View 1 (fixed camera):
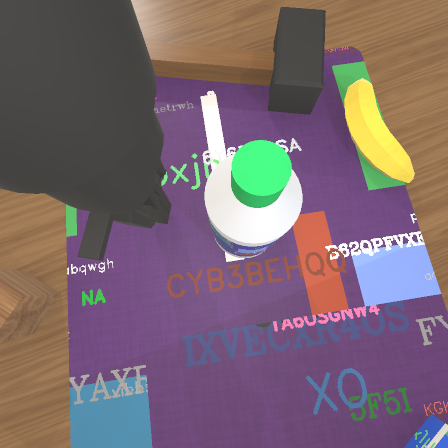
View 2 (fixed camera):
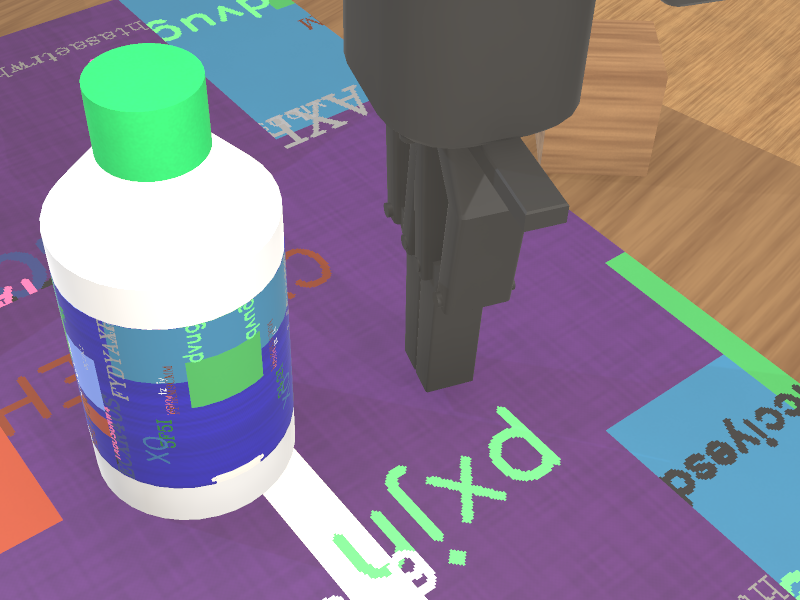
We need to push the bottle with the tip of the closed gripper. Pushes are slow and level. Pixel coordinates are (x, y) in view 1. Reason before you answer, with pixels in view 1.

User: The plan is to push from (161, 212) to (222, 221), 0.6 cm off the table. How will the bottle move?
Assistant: Center of mass: (248, 211)
The push is 0.6 cm up, and the edge of the base is 3.0 cm past the center of mass.
Tipping takes table friction over about 5.0, and most tables have less.
Answer: It slides along, and stays upright.
